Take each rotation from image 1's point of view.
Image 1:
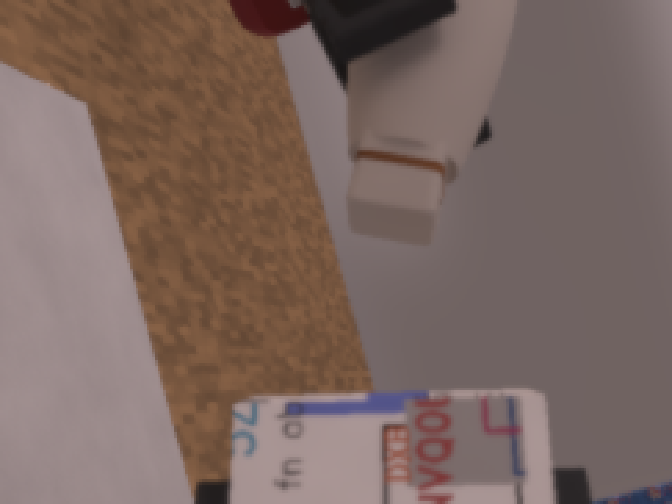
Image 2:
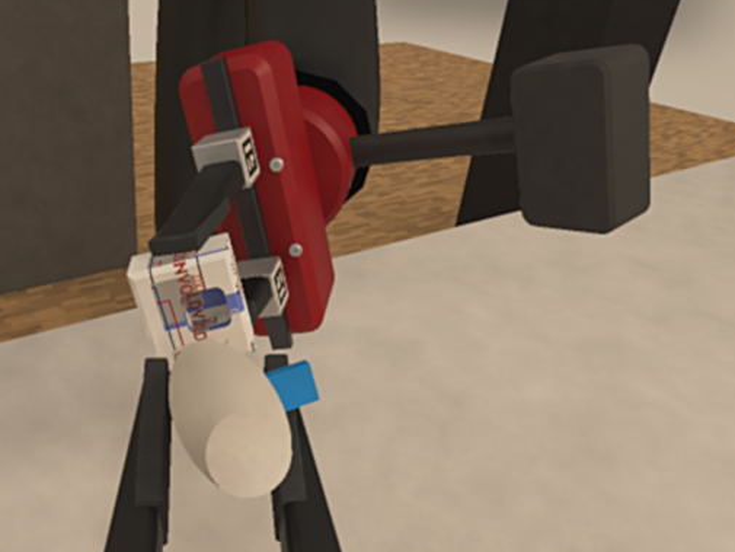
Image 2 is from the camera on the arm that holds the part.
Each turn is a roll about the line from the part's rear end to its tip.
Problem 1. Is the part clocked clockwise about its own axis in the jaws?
Yes
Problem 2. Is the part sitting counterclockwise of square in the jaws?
No
